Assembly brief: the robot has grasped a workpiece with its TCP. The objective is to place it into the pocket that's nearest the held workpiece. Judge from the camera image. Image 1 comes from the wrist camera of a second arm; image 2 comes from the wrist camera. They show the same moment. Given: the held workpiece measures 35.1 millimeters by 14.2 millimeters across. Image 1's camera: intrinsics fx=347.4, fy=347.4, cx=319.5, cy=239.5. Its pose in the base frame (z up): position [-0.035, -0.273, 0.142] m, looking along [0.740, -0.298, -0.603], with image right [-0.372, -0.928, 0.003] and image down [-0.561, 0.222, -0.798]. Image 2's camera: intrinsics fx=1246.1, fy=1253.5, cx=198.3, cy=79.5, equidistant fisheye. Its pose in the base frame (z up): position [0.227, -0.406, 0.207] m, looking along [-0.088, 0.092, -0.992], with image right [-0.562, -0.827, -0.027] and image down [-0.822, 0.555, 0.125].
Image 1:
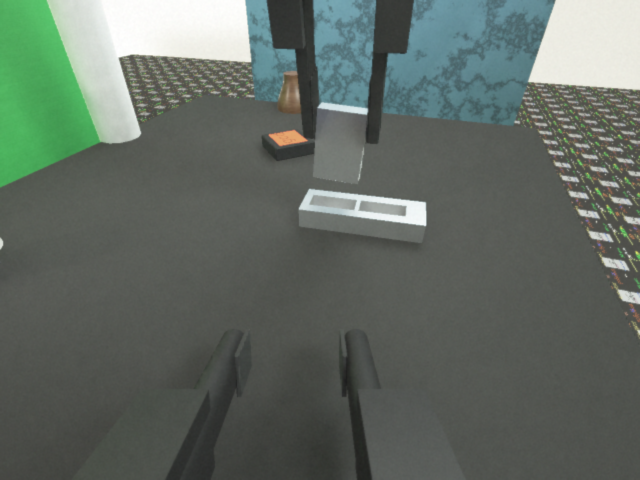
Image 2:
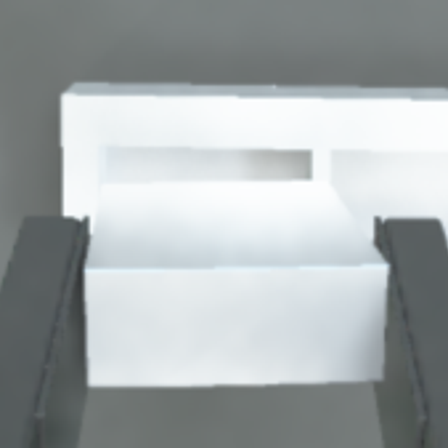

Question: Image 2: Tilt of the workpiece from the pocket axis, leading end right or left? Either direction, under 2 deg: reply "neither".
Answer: left
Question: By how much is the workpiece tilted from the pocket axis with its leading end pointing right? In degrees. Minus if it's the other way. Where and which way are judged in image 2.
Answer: -4
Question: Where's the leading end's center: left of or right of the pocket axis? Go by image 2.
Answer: right
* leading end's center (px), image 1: (336, 176)
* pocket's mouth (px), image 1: (333, 202)
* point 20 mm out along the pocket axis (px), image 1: (333, 180)
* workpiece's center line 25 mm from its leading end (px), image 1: (340, 146)
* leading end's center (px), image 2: (214, 227)
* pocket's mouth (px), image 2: (204, 194)
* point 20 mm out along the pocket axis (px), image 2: (201, 221)
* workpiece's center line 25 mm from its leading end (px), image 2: (224, 268)
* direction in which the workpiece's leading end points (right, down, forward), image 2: [-0.04, -0.11, 0.99]
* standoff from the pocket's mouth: 23.4 mm
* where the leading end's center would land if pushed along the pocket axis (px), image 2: (216, 195)
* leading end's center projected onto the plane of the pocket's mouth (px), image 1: (335, 202)
